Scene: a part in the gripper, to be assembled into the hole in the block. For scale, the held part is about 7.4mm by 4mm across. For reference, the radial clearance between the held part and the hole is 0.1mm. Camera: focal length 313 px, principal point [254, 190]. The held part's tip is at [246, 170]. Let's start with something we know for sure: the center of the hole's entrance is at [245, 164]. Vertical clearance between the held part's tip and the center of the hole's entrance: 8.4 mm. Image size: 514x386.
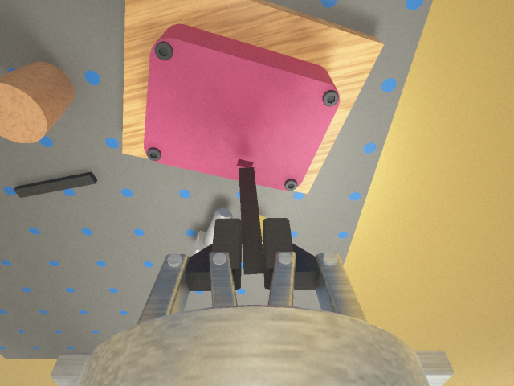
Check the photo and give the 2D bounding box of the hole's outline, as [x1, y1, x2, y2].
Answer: [236, 159, 253, 169]
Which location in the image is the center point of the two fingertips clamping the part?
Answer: [252, 229]
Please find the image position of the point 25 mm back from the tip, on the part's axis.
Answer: [249, 206]
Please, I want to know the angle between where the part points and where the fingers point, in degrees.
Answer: 4 deg
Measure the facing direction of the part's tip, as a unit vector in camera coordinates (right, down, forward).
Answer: [-0.07, -0.66, 0.75]
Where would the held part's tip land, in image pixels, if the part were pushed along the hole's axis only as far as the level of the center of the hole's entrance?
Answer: [246, 161]
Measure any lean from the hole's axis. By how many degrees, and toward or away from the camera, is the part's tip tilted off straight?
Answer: 2 degrees, toward the camera.
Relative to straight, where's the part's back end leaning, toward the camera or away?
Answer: It's leaning away from the camera.
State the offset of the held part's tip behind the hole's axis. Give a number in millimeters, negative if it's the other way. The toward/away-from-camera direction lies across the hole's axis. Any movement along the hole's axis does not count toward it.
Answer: -1.9
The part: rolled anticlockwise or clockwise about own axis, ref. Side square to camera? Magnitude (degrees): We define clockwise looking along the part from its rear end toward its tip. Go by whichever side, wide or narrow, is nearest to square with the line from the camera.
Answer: Clockwise, 3 deg
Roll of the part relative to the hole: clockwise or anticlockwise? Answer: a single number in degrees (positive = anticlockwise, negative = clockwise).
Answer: +16
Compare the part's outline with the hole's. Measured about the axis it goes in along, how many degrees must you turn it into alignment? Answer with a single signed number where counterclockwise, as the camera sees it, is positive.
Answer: -16 degrees
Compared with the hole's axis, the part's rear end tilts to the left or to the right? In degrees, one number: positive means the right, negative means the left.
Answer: +3
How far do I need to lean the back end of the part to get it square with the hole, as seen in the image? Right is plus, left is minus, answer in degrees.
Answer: -3°
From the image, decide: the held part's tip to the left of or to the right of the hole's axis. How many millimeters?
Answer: Right, 0.8 mm
